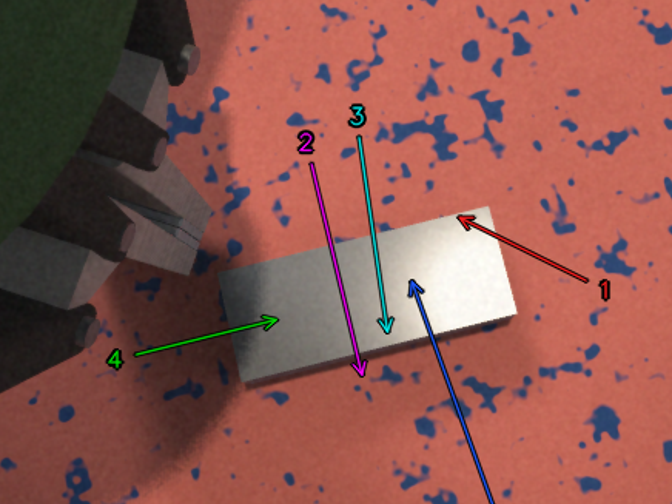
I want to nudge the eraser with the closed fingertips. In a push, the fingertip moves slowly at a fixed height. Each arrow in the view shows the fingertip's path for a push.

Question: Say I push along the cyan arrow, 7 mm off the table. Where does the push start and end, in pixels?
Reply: From (359, 137) to (387, 331)

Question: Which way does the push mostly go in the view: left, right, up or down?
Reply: down

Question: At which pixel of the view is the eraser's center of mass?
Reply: (368, 296)

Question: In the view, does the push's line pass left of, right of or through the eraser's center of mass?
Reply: Right of it

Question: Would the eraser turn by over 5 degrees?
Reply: Yes.
